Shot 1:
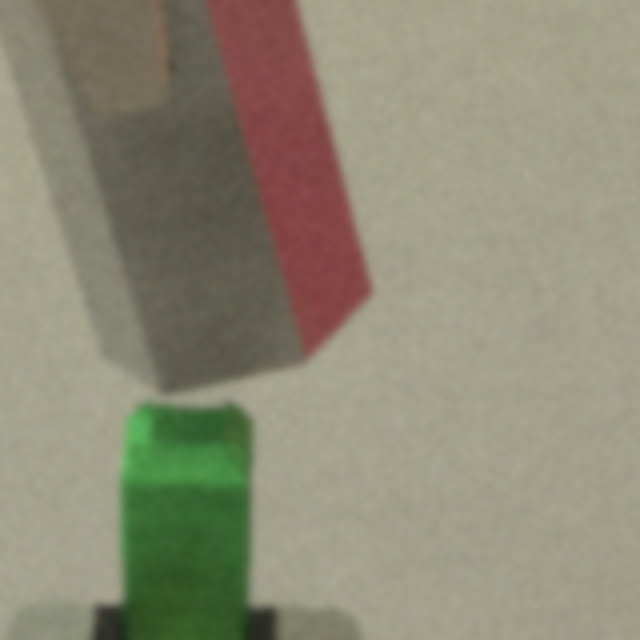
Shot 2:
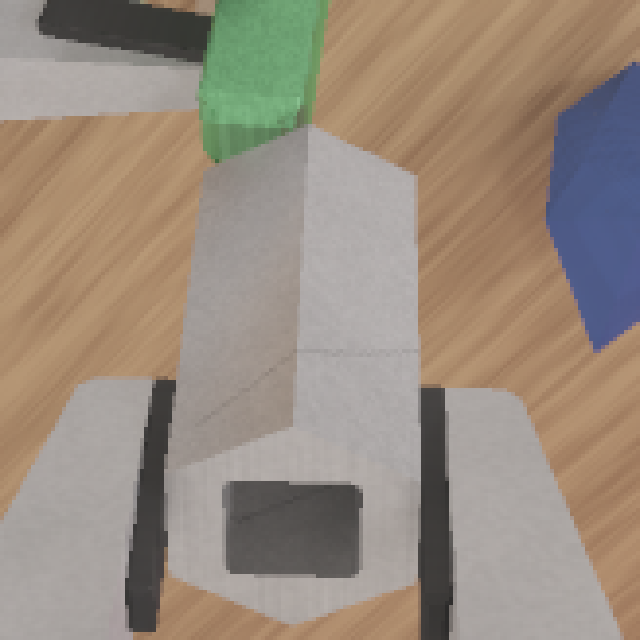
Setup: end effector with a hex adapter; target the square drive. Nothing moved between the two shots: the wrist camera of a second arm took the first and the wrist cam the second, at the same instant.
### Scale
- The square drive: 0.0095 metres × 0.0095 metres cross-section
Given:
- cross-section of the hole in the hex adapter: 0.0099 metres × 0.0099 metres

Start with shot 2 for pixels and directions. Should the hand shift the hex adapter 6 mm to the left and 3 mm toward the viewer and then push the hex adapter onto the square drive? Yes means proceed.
No. Swing the hex adapter's back end 2.8° to the left and 16.3° away from the viewer, pivoting on its leading end. Then make that move, and slide it straight on.
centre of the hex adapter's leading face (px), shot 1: (237, 328)
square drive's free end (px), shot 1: (188, 425)
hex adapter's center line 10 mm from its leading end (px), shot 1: (202, 207)
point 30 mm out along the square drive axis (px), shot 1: (190, 39)
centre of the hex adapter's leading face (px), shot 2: (308, 217)
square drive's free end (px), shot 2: (249, 144)
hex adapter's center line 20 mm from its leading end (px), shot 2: (300, 377)
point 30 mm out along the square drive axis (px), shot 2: (198, 448)
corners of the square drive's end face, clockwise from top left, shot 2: (204, 114), (292, 121), (294, 174), (208, 167)
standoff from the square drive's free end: 5 mm
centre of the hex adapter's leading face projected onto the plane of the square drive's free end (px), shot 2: (315, 173)
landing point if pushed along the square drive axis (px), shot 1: (236, 385)
